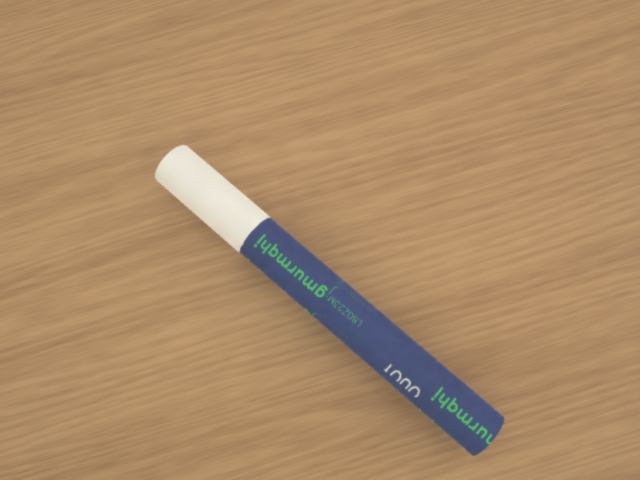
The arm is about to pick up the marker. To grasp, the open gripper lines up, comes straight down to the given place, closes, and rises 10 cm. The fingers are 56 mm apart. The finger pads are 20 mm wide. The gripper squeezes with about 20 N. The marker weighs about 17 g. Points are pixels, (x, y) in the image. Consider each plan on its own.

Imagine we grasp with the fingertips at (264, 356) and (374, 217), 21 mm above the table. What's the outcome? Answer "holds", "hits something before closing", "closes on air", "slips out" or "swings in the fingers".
closes on air

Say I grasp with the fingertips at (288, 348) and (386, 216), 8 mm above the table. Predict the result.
It's held firmly, and lifts cleanly.

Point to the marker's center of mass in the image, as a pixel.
(320, 291)

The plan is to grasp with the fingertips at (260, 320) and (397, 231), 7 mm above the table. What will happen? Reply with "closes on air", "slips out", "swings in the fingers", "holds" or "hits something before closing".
holds

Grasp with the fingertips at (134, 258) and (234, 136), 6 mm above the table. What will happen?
It's held firmly, and lifts cleanly.

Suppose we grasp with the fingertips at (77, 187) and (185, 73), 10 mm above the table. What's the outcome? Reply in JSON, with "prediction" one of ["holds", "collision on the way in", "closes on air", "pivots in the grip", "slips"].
{"prediction": "closes on air"}

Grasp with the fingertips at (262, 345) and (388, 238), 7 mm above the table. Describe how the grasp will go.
It's held firmly, and lifts cleanly.

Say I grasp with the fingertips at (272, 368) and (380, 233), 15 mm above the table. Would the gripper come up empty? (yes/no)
yes

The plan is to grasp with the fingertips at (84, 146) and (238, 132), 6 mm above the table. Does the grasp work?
No
